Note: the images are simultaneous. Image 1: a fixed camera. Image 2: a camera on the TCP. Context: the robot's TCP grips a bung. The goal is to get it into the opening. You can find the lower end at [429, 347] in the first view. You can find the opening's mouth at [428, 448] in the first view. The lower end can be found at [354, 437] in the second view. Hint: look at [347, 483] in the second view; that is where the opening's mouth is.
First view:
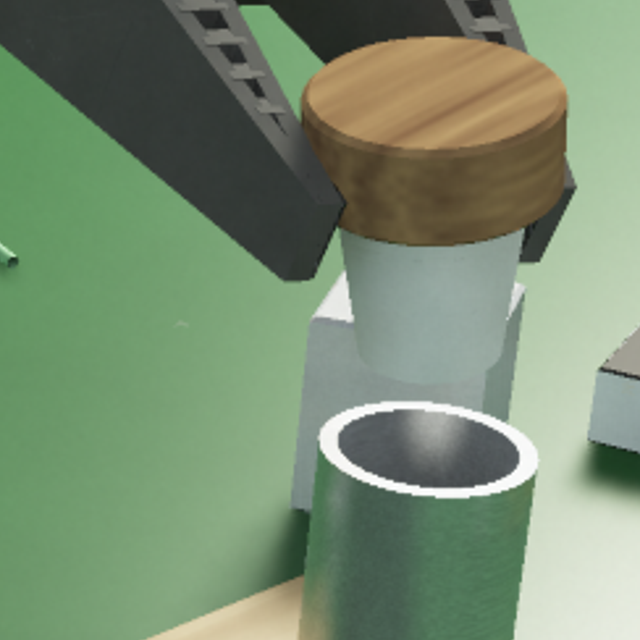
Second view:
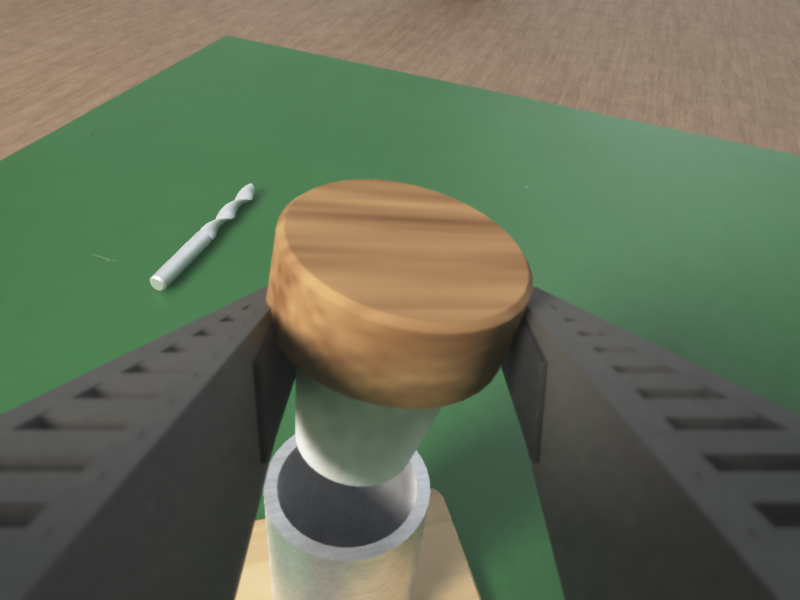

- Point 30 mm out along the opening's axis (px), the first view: [450, 264]
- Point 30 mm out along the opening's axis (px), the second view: [353, 377]
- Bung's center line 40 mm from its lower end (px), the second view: [405, 254]
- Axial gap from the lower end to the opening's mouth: 16.2 mm
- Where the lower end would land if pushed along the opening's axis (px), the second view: [351, 489]
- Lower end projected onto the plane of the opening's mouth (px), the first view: [417, 444]
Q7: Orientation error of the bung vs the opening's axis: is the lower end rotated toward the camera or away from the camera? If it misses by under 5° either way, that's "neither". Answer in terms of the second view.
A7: neither
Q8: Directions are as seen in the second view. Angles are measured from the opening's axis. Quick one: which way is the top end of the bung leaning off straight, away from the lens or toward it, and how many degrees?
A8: Away from the lens, 3°
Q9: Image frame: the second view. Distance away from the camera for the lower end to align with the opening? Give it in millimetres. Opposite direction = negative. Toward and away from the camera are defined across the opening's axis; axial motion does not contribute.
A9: 1.5
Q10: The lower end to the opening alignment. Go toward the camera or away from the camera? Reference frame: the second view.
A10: Away
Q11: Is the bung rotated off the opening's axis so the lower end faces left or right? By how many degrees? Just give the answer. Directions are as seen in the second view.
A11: Left, 8°
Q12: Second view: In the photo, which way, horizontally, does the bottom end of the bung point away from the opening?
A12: Left
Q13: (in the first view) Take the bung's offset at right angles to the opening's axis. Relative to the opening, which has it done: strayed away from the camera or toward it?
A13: away
